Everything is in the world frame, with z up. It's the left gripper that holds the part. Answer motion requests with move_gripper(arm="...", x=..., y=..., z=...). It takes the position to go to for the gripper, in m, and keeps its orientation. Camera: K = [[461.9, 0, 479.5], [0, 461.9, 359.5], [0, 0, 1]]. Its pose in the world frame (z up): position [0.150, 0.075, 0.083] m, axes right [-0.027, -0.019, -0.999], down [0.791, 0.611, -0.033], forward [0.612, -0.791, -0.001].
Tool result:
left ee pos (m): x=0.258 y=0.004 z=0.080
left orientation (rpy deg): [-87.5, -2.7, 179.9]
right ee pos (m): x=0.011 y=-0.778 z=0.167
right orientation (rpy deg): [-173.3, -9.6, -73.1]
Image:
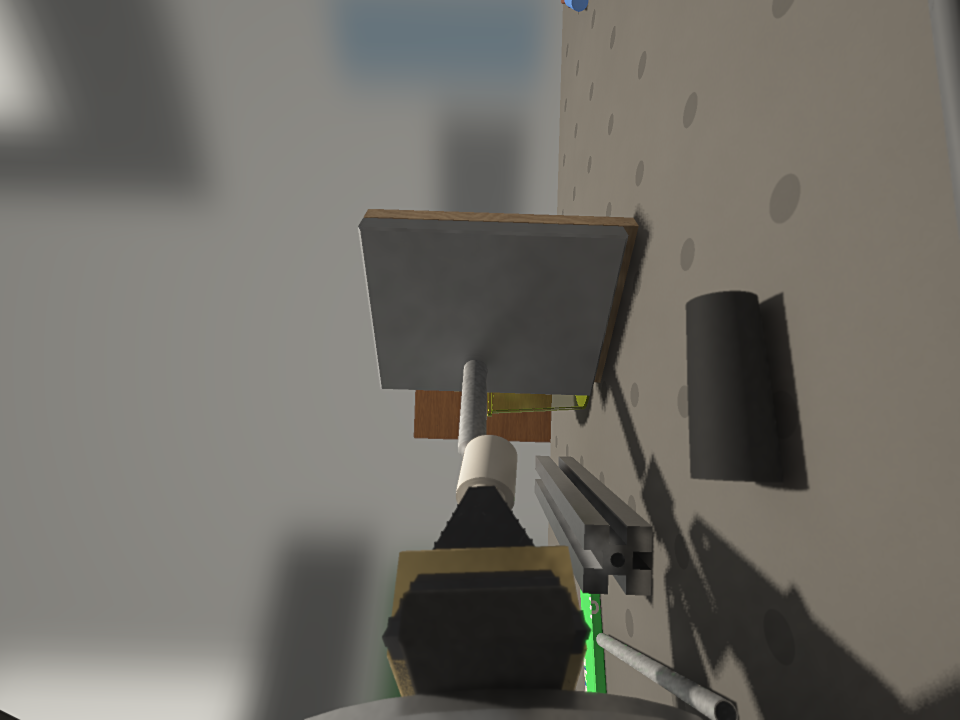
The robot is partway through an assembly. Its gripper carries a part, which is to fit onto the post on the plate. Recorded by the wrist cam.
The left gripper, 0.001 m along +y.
move_gripper(arm="left", x=0.258, y=0.005, z=0.080)
